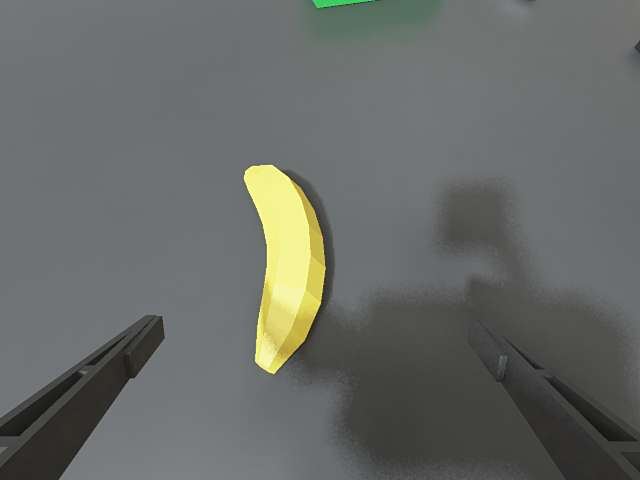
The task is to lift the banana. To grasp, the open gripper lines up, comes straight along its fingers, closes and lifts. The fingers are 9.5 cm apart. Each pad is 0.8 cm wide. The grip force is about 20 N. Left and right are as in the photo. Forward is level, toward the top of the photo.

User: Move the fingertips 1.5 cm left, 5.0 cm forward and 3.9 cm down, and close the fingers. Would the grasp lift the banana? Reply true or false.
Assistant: false

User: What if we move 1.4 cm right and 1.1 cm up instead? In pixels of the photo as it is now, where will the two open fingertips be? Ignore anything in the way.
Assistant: (198, 313) and (529, 316)

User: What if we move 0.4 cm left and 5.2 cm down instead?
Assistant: (195, 369) and (415, 371)
